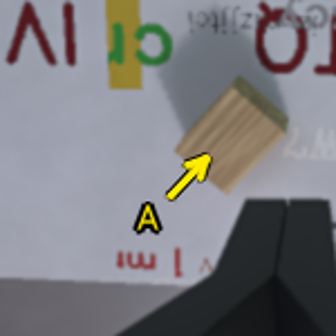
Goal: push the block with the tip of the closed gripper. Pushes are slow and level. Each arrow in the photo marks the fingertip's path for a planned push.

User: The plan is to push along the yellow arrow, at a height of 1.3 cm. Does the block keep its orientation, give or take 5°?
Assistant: Yes
